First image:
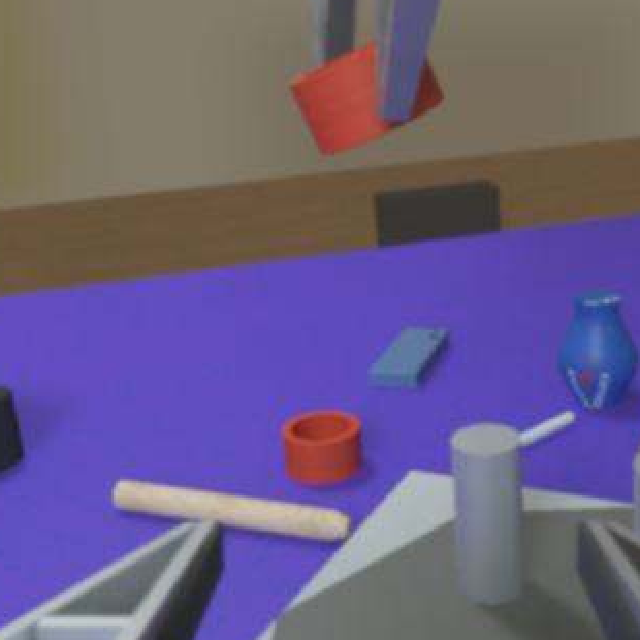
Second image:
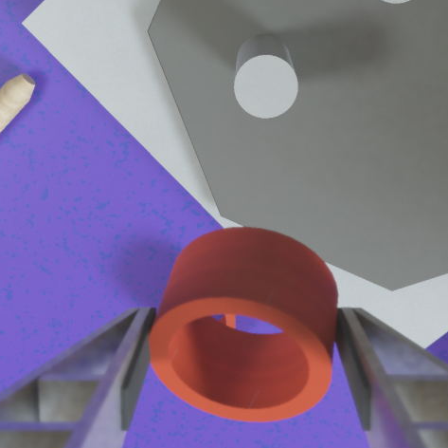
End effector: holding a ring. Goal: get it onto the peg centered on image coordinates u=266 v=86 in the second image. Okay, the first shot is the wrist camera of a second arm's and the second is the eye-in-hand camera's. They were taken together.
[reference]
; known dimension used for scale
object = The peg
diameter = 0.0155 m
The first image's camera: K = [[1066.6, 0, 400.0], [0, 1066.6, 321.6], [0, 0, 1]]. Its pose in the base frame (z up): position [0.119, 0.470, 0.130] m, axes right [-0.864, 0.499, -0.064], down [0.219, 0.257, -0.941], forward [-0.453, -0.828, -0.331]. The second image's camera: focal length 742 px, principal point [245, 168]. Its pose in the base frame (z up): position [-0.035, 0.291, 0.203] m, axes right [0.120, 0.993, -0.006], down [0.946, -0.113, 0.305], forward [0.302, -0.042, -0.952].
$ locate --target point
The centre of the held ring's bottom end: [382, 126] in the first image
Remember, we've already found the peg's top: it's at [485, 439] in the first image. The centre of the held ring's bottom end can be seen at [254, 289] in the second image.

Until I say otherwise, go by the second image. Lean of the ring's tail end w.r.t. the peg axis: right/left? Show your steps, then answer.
Leading end at [254, 289]
10 mm back along its center line: [243, 338]
If it were straight, that would be at [254, 321]
The difference has a component of 10.7 px left
At about 6.82 px/mm, that's 10.7 / 6.82 = 1.6 mm
Its tail end leans asin(1.6 / 10) = 9° that way, so its leading end points right
=> left
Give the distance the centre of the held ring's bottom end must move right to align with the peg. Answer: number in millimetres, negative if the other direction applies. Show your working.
Leading end at [254, 289], peg at [266, 86]
Gap along the axis ≈ 71.0 mm
Pushed straight on, it lands at [252, 158]
Its miss has a component of 12.9 px left
Scale that way ≈ 4.07 px/mm
Offset = 12.9 / 4.07 = 3.2 mm
=> 3.2
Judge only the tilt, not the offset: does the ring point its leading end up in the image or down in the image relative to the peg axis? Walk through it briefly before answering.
Leading end at [254, 289]
10 mm back along its center line: [243, 338]
If it were straight, that would be at [254, 321]
The difference has a component of 19.1 px down in the image
At about 6.06 px/mm, that's 19.1 / 6.06 = 3.2 mm
Its tail end leans asin(3.2 / 10) = 19° that way, so its leading end points up in the image
=> up
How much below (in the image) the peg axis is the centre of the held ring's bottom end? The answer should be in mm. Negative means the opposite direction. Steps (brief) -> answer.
Leading end at [254, 289], peg at [266, 86]
Gap along the axis ≈ 71.0 mm
Pushed straight on, it lands at [252, 158]
Its miss has a component of 71.5 px down in the image
Scale that way ≈ 3.96 px/mm
Offset = 71.5 / 3.96 = 18.1 mm
=> 18.1
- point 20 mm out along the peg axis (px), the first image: [482, 355]
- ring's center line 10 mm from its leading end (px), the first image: [361, 78]
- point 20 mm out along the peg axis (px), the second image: [267, 105]
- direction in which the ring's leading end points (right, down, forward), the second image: [0.16, -0.58, 0.79]
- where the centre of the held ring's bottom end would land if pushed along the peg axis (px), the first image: [405, 452]
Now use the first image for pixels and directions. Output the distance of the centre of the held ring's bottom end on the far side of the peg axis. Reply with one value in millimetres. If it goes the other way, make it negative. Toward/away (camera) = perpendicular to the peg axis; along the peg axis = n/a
-4.5
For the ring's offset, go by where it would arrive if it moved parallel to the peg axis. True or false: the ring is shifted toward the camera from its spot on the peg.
True
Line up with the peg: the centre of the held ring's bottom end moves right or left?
right
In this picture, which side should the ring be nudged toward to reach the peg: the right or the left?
It should be nudged toward the right.
